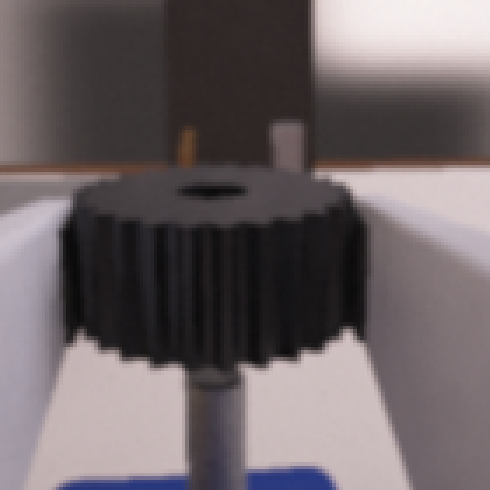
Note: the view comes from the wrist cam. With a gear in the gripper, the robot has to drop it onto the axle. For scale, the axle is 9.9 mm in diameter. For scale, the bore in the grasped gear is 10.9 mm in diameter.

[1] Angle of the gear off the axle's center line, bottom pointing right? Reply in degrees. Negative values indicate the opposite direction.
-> 0
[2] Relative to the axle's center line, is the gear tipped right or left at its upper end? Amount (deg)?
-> 0°
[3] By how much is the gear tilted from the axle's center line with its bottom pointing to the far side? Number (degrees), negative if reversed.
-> 0
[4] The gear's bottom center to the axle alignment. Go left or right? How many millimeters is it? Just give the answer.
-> 0 mm
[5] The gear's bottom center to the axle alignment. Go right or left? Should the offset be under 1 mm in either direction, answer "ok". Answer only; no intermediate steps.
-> ok
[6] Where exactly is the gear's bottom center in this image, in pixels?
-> (214, 318)
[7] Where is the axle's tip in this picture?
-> (215, 372)
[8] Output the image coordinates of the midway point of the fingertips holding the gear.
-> (214, 249)
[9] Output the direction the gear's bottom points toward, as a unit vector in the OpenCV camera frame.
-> [0.02, 0.99, 0.12]
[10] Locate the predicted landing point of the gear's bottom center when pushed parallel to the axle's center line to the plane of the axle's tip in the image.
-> (215, 371)
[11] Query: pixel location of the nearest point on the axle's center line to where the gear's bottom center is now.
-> (215, 318)
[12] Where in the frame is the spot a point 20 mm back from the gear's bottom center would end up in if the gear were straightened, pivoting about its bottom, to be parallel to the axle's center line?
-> (212, 192)
